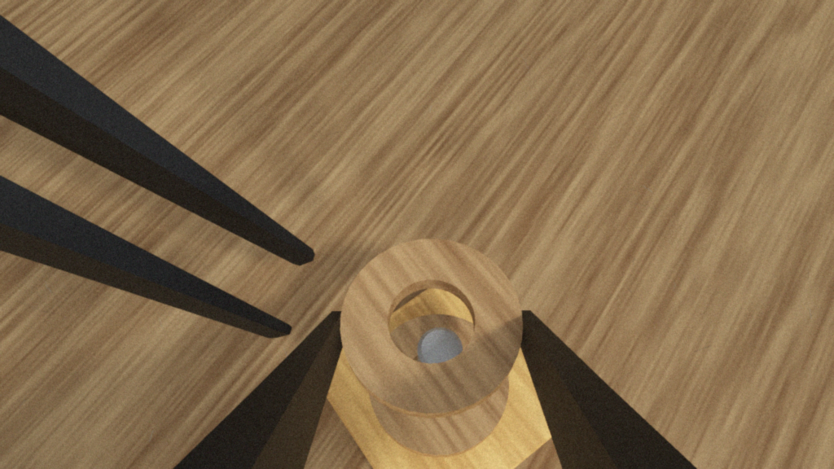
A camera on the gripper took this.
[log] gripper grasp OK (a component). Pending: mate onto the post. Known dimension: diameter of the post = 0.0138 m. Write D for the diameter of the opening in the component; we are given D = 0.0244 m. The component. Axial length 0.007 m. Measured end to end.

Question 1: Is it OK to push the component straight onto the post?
Yes. It's lined up and straight, so slide it straight on.

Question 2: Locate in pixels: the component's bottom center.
(431, 327)

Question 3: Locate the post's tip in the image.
(440, 347)

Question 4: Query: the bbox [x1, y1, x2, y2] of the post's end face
[421, 329, 458, 366]

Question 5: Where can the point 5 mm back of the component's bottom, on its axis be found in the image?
(431, 322)

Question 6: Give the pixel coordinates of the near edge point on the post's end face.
(439, 366)

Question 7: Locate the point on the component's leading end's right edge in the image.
(519, 330)

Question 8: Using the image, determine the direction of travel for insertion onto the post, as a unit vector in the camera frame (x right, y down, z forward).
[0.02, 0.46, 0.89]

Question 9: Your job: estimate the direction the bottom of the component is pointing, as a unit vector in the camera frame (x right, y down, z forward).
[0.02, 0.46, 0.89]

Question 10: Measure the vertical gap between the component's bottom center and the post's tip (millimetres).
10.8

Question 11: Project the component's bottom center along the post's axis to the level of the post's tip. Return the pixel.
(431, 339)

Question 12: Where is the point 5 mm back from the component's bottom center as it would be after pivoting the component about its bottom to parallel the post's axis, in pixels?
(431, 322)

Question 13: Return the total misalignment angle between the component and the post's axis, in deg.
0
